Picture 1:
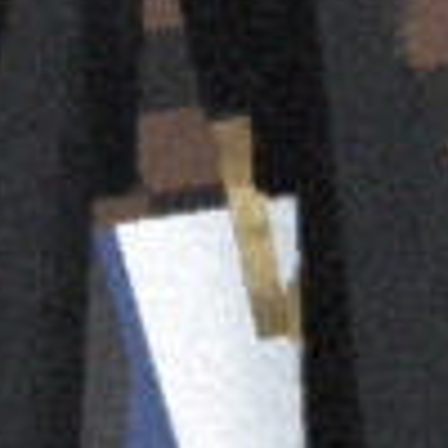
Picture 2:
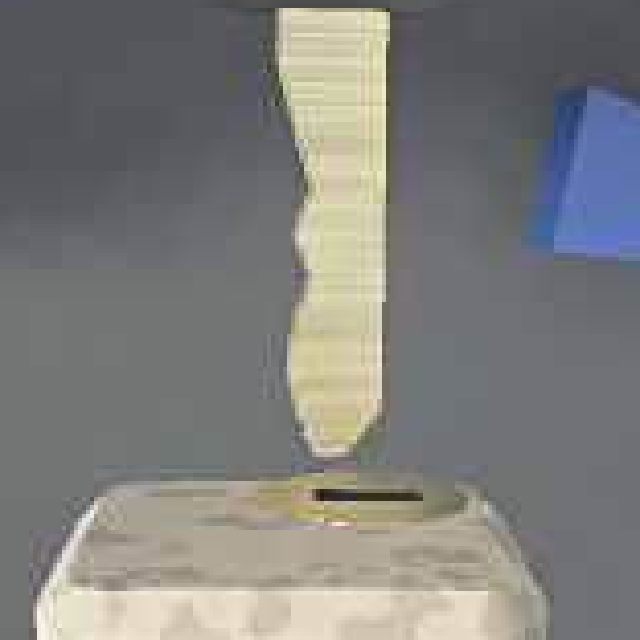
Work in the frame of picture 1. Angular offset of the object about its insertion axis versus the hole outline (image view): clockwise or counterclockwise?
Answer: counterclockwise
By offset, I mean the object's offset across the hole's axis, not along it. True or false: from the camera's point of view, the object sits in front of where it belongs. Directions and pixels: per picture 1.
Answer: True
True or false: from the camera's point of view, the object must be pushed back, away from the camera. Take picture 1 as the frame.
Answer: True
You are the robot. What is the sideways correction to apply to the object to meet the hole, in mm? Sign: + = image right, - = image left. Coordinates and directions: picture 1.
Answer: +7 mm
